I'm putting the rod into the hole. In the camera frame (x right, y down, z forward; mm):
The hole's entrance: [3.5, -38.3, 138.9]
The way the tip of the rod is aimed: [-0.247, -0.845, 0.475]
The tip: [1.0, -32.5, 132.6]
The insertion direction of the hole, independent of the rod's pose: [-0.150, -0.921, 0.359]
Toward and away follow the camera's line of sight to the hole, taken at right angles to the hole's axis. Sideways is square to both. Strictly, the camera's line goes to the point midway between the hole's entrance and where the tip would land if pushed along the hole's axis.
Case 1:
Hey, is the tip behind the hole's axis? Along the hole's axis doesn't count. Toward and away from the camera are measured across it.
no
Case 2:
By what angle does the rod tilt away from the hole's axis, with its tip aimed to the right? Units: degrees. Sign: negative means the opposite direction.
-7
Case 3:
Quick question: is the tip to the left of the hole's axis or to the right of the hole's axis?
left
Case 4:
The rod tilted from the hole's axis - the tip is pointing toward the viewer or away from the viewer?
away
